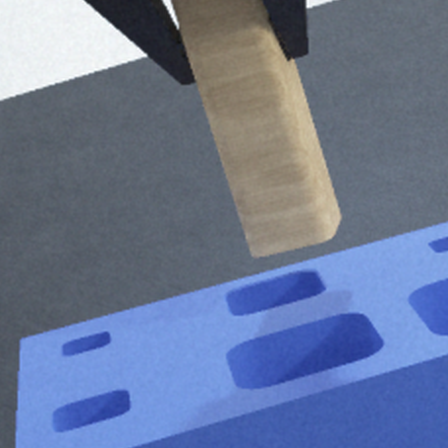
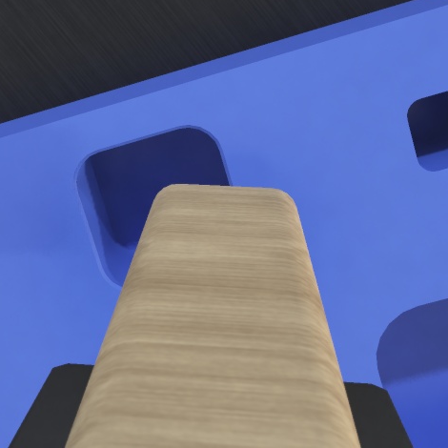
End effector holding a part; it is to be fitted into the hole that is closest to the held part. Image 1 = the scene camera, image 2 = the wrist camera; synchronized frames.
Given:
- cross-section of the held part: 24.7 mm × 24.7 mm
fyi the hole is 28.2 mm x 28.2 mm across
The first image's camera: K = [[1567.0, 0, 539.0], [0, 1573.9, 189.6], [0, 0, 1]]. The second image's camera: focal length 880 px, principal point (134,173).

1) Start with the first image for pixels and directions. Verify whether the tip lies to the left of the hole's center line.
no
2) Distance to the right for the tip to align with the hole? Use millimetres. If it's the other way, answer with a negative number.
-10.2
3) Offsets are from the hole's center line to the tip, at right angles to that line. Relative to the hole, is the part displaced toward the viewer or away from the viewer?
Toward the viewer
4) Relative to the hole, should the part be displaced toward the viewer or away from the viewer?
Away from the viewer
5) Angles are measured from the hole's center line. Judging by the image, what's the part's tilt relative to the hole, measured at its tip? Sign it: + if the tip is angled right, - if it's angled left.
3°
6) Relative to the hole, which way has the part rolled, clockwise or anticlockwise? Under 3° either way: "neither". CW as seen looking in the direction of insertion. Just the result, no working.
clockwise
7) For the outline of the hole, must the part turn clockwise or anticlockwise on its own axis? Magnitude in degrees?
18° anticlockwise
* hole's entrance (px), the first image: (274,291)
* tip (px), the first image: (297,235)
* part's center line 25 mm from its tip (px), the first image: (272,155)
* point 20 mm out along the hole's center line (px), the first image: (259,228)
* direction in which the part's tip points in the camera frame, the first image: [0.24, 0.93, 0.29]
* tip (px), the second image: (222,255)
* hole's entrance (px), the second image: (159,210)
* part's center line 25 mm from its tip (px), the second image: (219,308)
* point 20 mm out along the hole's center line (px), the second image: (156,239)
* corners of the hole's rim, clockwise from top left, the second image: (67,161), (210,120), (251,259), (111,297)
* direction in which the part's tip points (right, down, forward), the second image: [0.11, -0.22, 0.97]
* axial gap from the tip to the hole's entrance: 16.6 mm
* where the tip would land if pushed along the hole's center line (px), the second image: (218,229)
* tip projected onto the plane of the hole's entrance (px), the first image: (310,288)
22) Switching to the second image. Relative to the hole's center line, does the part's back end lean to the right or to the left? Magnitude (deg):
3° left
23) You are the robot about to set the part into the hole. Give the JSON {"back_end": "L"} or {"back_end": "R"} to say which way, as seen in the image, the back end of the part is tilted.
{"back_end": "L"}
